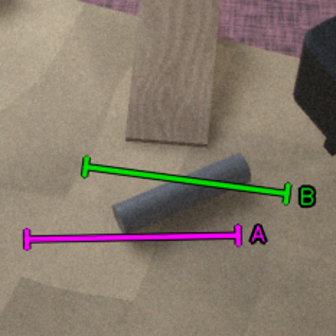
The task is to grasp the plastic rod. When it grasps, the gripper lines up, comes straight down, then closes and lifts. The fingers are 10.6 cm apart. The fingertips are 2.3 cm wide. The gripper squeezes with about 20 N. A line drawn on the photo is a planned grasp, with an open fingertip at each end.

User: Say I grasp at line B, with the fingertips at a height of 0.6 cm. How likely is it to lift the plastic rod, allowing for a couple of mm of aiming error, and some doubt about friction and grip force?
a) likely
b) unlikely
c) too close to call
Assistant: a
